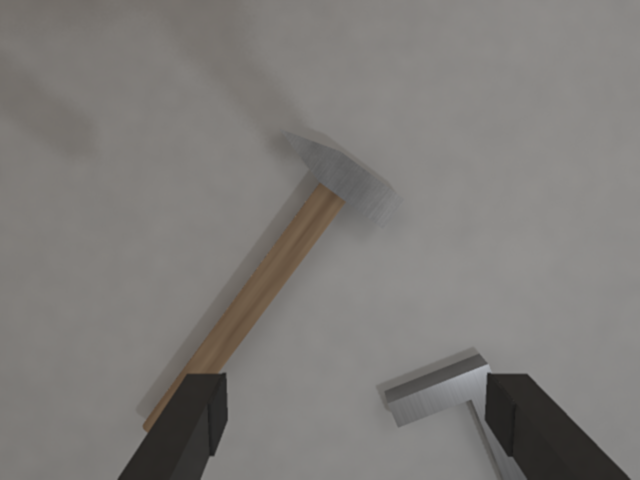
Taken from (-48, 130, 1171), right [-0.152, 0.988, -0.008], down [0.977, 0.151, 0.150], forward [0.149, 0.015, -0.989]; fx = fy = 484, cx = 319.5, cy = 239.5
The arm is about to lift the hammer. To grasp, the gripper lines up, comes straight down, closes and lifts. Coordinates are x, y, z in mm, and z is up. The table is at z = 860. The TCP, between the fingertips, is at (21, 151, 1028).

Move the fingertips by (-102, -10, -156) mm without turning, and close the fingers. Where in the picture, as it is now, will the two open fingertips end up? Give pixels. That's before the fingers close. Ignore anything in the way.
(283, 114) and (418, 113)

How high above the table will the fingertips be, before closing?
11 mm

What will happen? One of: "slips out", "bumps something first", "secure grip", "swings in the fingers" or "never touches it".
never touches it
